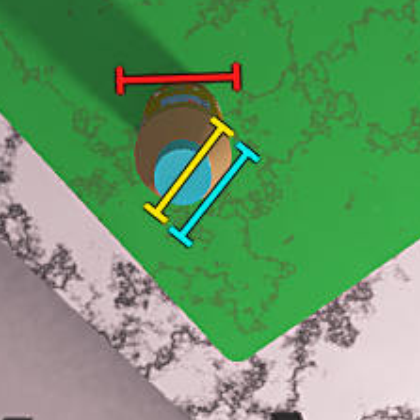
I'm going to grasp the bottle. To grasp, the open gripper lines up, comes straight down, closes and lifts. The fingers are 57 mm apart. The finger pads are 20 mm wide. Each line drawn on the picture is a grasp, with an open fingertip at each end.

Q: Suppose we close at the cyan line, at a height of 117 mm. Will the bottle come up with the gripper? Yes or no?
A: No
